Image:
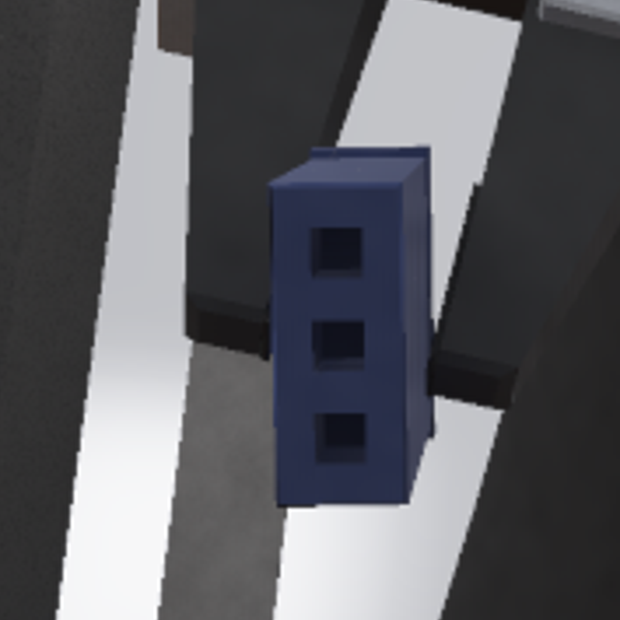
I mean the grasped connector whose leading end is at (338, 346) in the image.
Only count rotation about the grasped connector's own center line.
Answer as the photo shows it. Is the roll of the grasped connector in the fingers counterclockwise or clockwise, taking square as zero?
Counterclockwise
